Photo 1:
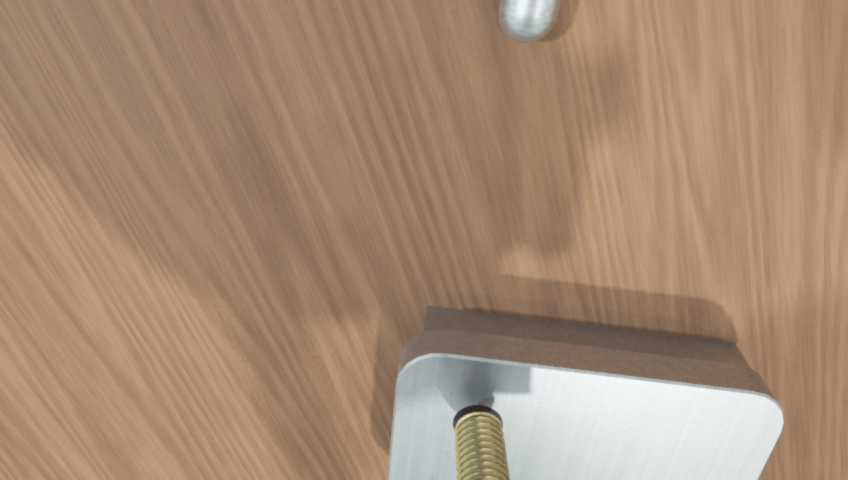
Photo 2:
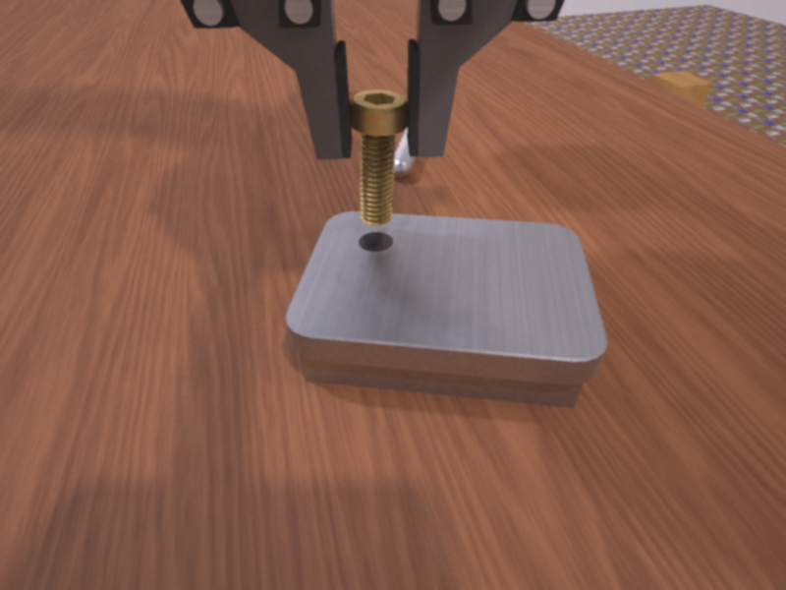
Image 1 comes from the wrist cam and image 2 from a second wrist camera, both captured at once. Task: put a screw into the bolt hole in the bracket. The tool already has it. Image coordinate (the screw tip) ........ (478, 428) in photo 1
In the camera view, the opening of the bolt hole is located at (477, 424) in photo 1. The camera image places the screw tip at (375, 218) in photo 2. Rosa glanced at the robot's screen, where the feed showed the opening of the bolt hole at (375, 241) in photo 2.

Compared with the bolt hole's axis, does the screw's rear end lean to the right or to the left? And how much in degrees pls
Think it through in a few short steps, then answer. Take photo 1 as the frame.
Tip at (478, 428)
10 mm back along its center line: (483, 478)
If it were straight, that would be at (479, 477)
The difference has a component of 3.9 px to the right
At about 6.76 px/mm, that's 3.9 / 6.76 = 0.6 mm
Its rear end leans asin(0.6 / 10) = 3° that way, so its tip points to the left
Answer: right, 3°

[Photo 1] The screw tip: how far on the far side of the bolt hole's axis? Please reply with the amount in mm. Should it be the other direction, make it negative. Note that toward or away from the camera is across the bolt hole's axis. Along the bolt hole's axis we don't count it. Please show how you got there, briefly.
Photo 1: tip at (478, 428), bolt hole at (477, 424)
Photo 2: tip at (375, 218), bolt hole at (375, 241)
Let g be the gap along the axis, d the offset away from photo 1's camera, and s the offset to the right in photo 1
s ≈ 0.1 mm
In photo 1 it looks 0.7 mm out along the axis: 0.69 g + 0.72 d = 0.7
In photo 2 it looks 5.7 mm out along the axis: 0.83 g - 0.56 d - 0.02 s = 5.7
Solving: g = 4.6 mm, d = -3.4 mm
Answer: -3.4

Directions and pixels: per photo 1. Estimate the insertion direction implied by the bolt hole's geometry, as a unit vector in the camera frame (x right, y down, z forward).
[0.06, -0.45, 0.89]

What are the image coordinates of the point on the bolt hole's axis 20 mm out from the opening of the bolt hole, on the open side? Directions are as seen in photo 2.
(372, 166)

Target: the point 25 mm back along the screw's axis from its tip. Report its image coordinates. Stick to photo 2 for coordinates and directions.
(378, 118)

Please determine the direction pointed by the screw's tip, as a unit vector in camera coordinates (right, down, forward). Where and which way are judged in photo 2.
[-0.05, 0.75, 0.66]

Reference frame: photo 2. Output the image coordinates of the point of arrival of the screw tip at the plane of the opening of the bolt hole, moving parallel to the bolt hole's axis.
(376, 233)

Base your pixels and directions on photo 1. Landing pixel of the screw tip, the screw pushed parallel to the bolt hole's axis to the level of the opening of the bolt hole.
(478, 408)

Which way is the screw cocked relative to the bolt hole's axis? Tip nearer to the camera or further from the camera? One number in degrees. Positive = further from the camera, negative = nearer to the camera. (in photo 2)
1
